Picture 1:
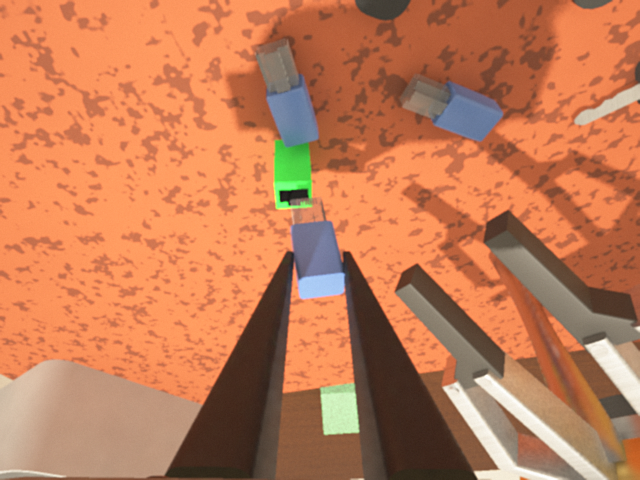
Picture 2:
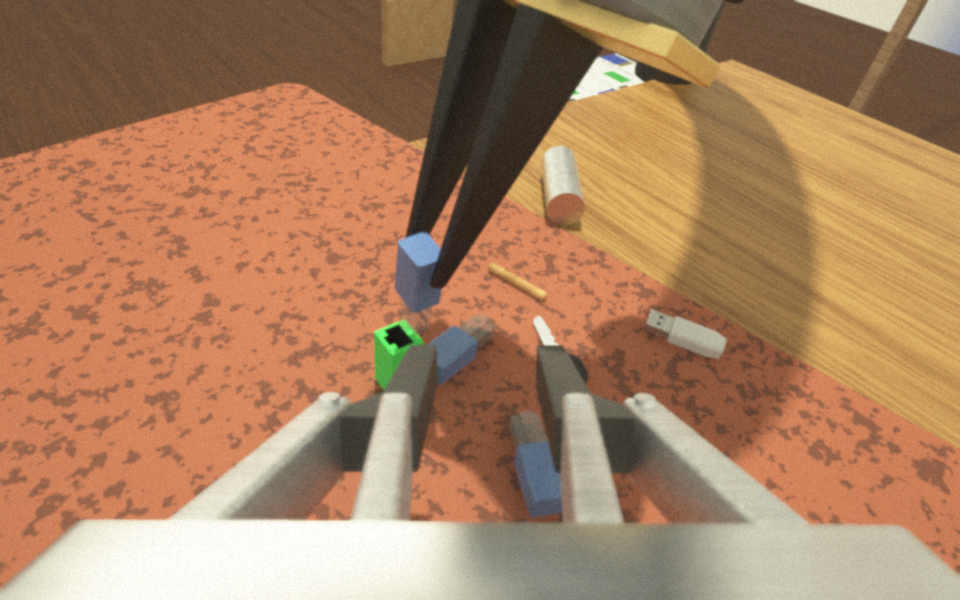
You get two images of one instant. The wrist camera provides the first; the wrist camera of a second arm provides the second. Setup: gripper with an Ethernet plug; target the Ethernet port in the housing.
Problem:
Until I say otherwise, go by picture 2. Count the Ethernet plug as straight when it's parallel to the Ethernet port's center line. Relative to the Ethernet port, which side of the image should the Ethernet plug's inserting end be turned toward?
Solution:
Right
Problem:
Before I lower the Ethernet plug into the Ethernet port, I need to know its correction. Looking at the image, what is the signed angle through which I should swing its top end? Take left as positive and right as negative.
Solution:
2°
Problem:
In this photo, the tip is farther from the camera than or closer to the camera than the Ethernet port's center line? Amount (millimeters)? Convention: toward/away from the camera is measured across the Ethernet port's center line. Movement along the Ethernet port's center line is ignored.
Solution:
1.8 mm closer
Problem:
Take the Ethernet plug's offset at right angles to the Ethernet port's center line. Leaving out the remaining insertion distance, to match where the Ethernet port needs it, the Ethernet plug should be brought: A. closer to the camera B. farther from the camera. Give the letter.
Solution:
B
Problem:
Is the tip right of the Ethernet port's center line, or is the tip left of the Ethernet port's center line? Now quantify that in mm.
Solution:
5.8 mm right
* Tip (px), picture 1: (306,204)
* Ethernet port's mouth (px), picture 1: (293,195)
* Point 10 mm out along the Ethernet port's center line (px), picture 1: (294,213)
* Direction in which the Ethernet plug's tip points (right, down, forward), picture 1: [-0.13, -0.73, 0.67]
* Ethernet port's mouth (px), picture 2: (398,336)
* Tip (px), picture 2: (414,322)
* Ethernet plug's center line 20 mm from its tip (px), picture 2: (418,286)
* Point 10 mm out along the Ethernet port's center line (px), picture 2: (399,318)
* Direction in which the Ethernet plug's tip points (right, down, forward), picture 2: [-0.15, 0.68, 0.72]
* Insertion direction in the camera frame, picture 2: [-0.10, 0.74, 0.67]
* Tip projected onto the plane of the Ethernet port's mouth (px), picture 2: (413,339)
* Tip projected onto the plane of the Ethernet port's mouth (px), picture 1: (305,187)
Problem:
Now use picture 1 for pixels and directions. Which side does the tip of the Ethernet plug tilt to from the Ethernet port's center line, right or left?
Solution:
Left
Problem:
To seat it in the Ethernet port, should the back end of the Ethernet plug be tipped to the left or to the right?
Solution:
left
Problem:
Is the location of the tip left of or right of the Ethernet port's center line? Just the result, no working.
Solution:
Right
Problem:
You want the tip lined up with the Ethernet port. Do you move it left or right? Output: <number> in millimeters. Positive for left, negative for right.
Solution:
4.6
